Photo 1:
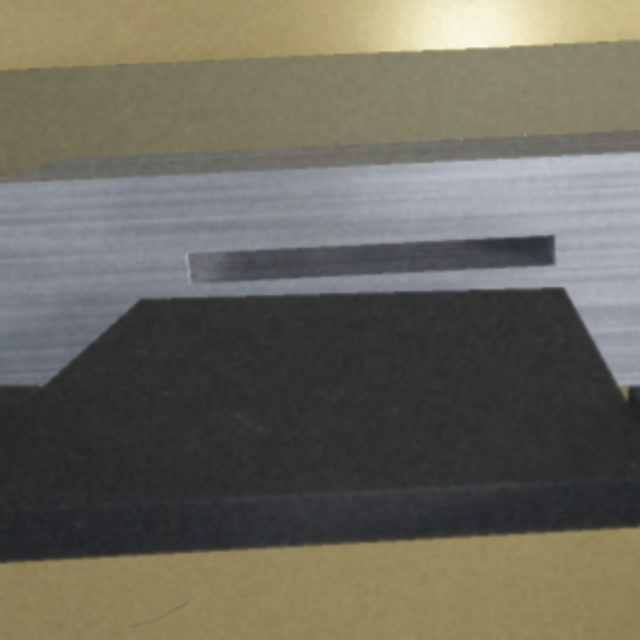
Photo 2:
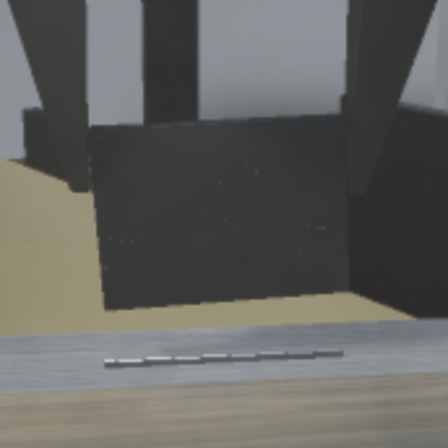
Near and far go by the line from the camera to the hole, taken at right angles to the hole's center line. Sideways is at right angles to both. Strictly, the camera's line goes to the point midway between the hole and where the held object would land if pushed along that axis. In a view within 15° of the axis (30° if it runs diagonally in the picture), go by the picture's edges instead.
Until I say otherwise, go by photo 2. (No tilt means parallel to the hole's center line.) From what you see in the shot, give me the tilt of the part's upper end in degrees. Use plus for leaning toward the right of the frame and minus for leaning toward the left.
-3°

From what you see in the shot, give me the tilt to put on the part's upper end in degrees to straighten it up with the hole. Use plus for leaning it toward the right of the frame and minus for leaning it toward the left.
3°

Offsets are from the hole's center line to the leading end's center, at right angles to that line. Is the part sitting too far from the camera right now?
Yes
